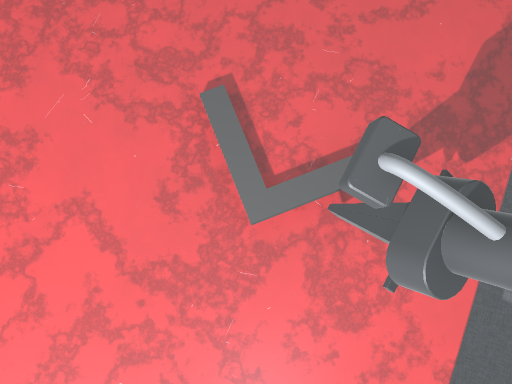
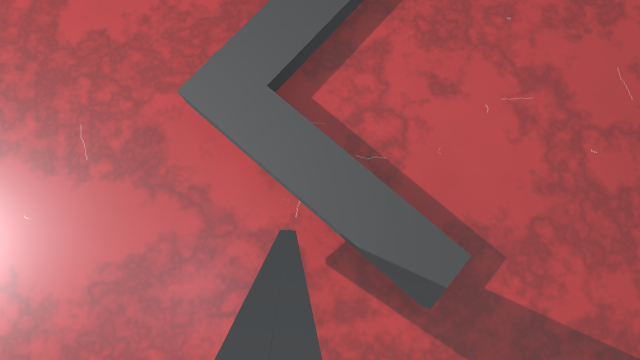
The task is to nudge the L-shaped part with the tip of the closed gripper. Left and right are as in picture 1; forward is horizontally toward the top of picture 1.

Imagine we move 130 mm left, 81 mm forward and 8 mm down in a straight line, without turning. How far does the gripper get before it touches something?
About 24 mm
